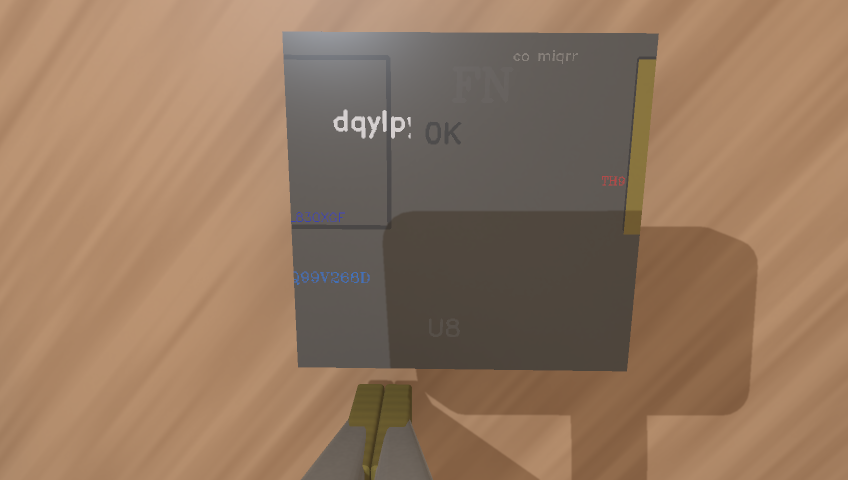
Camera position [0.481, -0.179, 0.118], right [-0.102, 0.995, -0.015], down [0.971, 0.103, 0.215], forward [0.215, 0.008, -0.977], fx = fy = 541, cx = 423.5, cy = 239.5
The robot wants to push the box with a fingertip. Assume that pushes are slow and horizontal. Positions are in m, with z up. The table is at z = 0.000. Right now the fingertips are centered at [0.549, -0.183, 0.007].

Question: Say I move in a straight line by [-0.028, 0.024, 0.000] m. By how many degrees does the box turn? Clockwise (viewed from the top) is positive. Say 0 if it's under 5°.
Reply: -15
